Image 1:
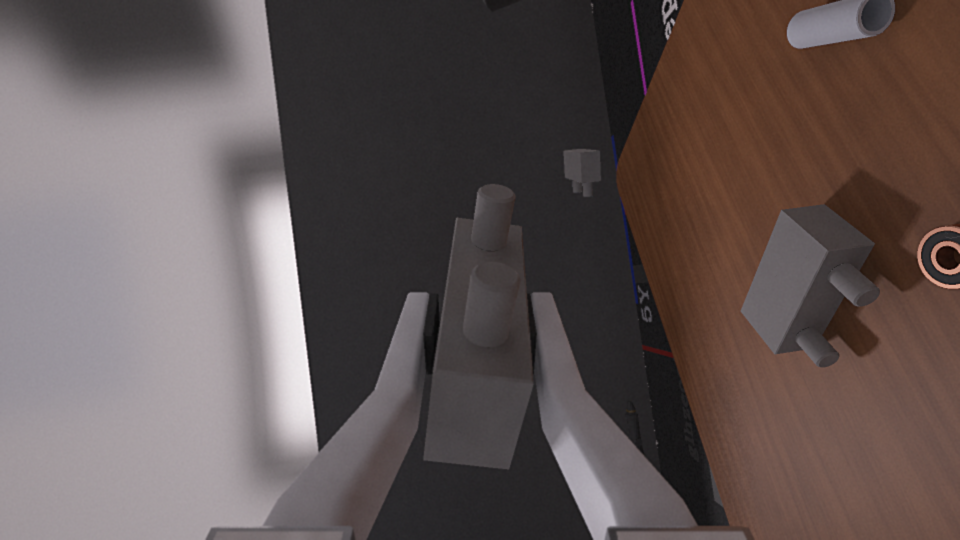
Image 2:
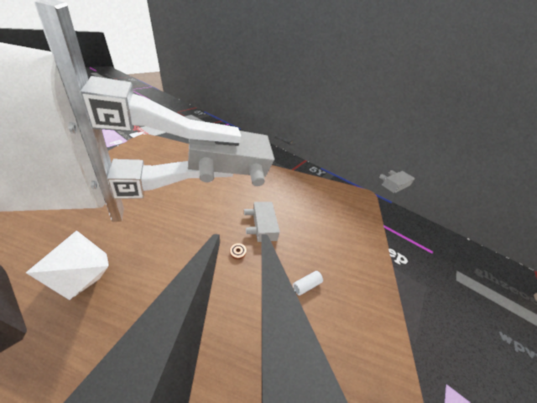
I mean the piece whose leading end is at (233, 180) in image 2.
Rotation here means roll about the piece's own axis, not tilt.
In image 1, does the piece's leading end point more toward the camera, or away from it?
Toward
